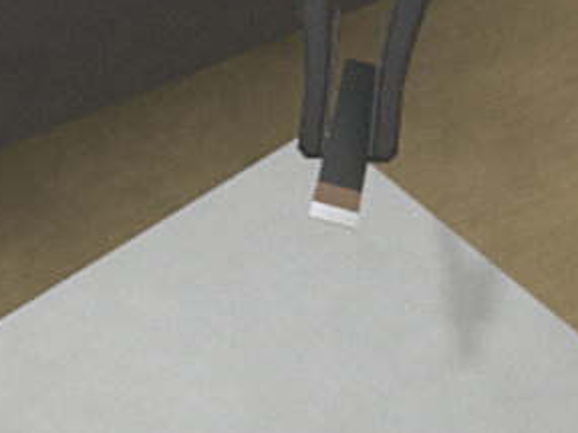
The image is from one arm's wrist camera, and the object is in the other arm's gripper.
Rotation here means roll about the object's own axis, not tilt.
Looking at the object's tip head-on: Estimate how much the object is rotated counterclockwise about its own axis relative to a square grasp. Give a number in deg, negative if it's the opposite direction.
-13
